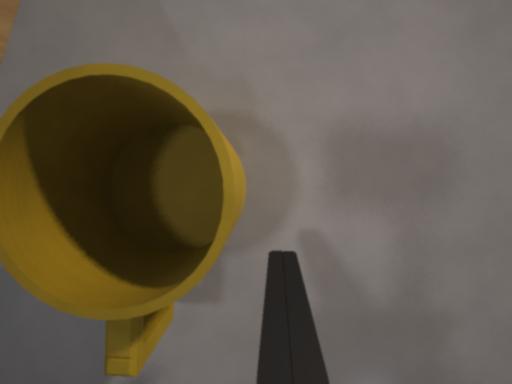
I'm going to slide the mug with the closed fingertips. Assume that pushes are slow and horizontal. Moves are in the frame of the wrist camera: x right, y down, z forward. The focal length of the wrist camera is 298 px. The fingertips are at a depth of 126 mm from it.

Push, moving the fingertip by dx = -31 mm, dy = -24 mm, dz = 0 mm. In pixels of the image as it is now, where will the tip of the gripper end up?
[208, 197]

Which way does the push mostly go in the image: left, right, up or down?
left

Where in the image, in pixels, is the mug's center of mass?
[156, 202]

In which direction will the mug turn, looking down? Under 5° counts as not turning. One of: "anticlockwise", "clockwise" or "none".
anticlockwise
